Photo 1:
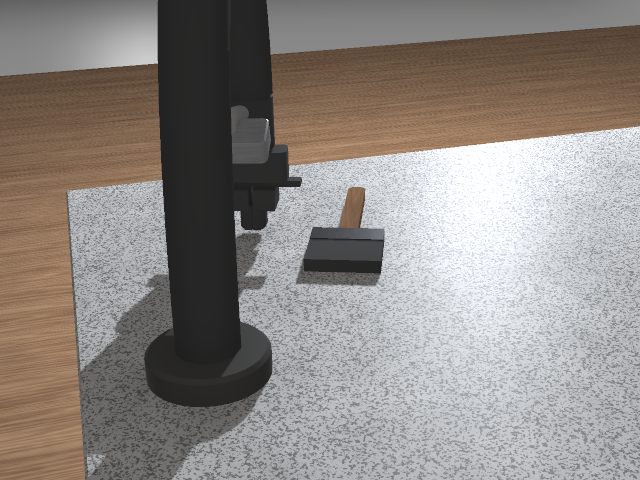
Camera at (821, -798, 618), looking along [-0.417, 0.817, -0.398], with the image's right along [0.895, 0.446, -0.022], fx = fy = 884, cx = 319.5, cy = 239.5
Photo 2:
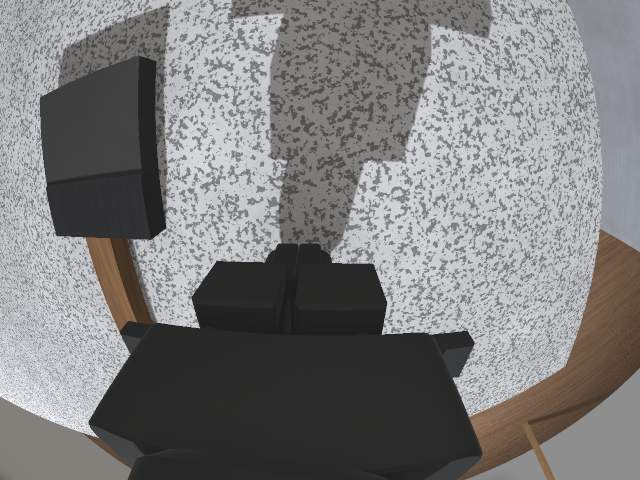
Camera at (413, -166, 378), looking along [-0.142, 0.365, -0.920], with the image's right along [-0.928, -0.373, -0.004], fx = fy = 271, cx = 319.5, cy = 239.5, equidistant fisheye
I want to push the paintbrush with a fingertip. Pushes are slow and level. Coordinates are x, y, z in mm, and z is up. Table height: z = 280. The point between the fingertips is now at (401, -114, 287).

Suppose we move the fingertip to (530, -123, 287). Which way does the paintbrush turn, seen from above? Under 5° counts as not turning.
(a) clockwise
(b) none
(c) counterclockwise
c

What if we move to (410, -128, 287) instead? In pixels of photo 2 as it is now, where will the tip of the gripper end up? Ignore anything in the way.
(289, 231)
